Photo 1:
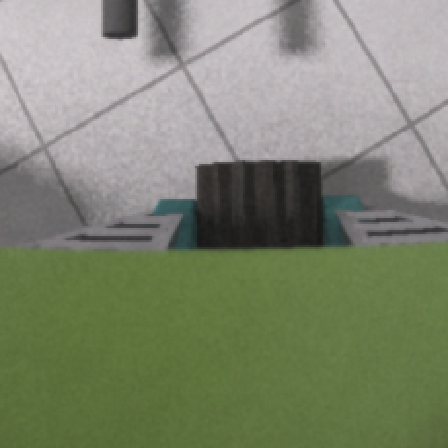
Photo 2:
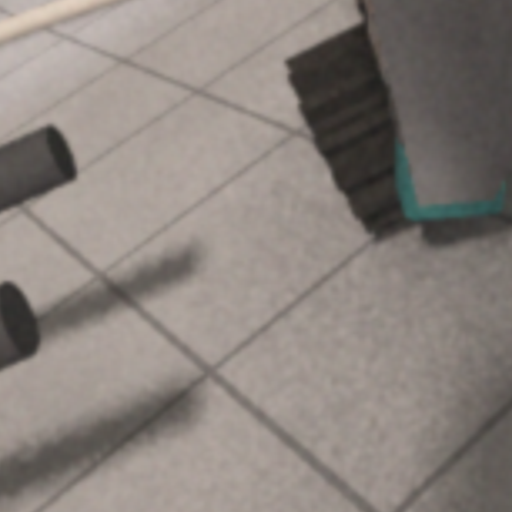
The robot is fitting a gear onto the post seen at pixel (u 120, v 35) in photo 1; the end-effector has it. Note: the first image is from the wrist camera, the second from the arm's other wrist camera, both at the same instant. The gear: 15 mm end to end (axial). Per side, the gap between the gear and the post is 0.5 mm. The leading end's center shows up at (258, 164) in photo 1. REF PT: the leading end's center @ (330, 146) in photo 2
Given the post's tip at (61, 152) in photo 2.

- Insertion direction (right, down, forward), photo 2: [-0.92, 0.40, 0.01]
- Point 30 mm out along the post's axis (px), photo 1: (123, 247)
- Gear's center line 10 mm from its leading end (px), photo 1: (259, 225)
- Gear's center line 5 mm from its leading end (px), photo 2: (372, 124)
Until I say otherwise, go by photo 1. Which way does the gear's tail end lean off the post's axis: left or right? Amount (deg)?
1 deg left
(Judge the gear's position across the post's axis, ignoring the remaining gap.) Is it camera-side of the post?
No.
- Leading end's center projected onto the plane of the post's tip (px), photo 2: (169, 215)
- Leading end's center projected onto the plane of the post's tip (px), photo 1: (254, 53)
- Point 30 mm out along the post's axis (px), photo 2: (389, 9)
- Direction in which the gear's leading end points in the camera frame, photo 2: [-0.89, 0.45, 0.04]
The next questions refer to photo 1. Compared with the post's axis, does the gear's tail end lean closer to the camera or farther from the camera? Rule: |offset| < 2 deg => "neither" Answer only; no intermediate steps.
Closer
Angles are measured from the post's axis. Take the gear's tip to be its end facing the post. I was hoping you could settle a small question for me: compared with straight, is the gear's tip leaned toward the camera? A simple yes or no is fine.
No
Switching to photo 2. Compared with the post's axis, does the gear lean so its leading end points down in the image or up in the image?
Down
